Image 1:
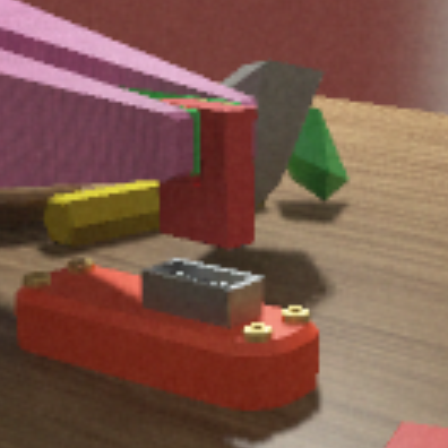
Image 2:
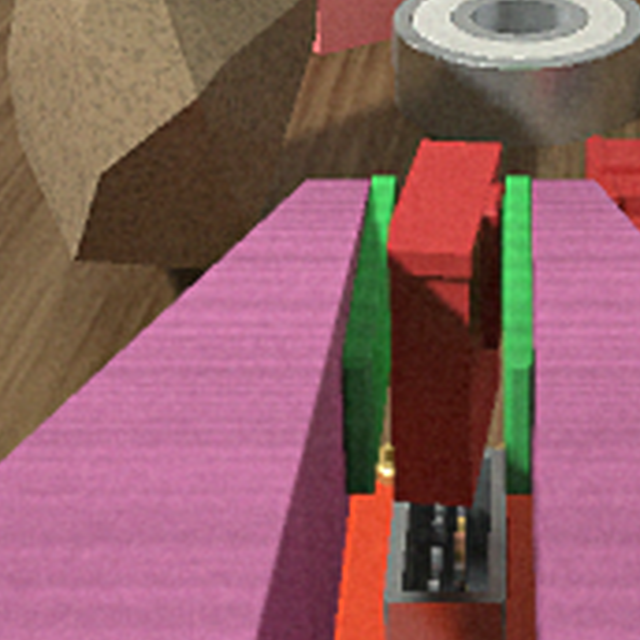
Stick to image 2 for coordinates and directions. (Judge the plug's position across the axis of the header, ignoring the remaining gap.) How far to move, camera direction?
1 mm toward the camera.
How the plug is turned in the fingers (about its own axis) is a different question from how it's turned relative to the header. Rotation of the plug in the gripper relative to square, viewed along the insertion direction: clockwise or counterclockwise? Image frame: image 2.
Clockwise
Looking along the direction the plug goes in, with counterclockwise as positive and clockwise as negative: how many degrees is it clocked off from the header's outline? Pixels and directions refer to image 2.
-7°
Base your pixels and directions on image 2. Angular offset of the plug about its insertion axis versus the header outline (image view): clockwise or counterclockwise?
clockwise
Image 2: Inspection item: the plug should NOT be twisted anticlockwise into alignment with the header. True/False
False
